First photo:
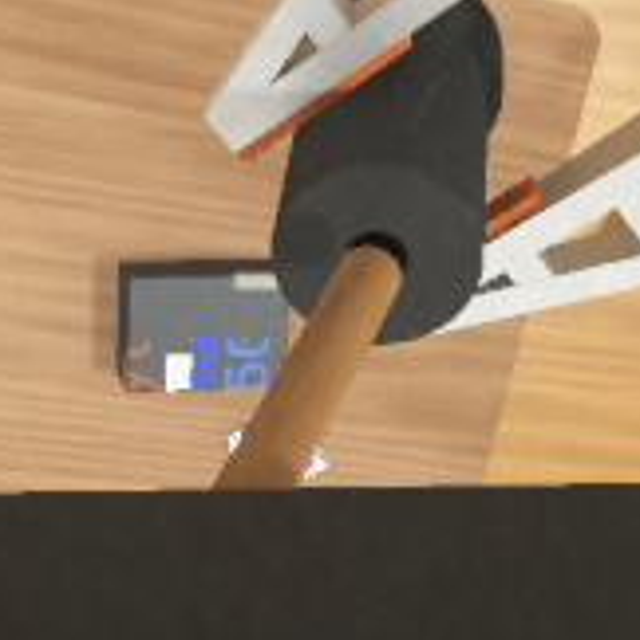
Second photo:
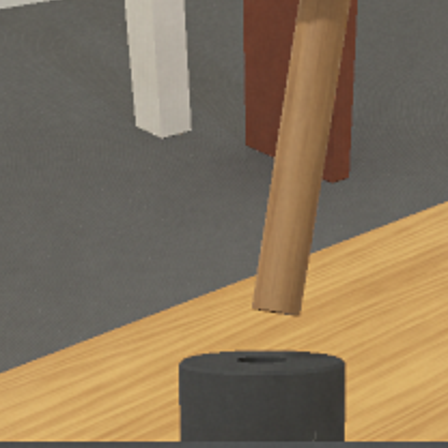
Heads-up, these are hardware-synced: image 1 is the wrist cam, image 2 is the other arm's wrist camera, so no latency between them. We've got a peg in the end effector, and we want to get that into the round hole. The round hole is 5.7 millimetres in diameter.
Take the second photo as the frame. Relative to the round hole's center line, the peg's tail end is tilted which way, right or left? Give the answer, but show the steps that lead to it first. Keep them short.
Tip at (275, 312)
30 mm back along its center line: (319, 34)
If it were straight, that would be at (274, 21)
The difference has a component of 45.8 px right
At about 9.53 px/mm, that's 45.8 / 9.53 = 4.8 mm
Its tail end leans asin(4.8 / 30) = 9° that way, so its tip points left
Final answer: Right
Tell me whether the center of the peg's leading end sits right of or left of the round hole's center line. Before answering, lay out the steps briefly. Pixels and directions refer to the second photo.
Tip at (275, 312), round hole at (262, 359)
Gap along the axis ≈ 5.4 mm
Pushed straight in, it lands at (275, 360)
Its miss has a component of 13.9 px right
Scale that way ≈ 9.02 px/mm
Offset = 13.9 / 9.02 = 1.5 mm
Final answer: Right
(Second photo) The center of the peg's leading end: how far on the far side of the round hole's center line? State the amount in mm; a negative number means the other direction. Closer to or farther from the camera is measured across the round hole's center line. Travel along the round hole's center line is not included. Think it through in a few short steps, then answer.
The second photo: tip at (275, 312), round hole at (262, 359)
The first photo: tip at (370, 274), round hole at (376, 259)
Let g be the gap along the axis, d the offset away from the second photo's camera, and s the offset to the right in the second photo
s ≈ 1.5 mm
In the second photo it looks 5.2 mm out along the axis: 0.99 g + 0.13 d = 5.2
In the first photo it looks -0.3 mm across the axis (right is positive): -0.74 d - 0.68 s = -0.3
Solving: g = 5.4 mm, d = -1.0 mm
Final answer: -1.0
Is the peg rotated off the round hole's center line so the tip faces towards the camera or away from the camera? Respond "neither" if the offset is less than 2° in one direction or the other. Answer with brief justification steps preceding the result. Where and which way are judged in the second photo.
If it were straight, the peg would be seen about 85° from end-on
It's seen about 92° from end-on
Its tail end leans 92 - 85 = 7° away from the camera, so its tip points towards the camera
Final answer: Towards
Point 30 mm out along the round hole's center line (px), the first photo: (351, 474)
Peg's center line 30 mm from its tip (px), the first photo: (262, 474)
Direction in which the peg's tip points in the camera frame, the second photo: [-0.15, 0.99, 0.08]
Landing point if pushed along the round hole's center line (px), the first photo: (374, 241)
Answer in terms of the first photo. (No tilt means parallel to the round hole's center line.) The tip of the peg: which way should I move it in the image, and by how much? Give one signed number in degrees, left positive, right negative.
11°
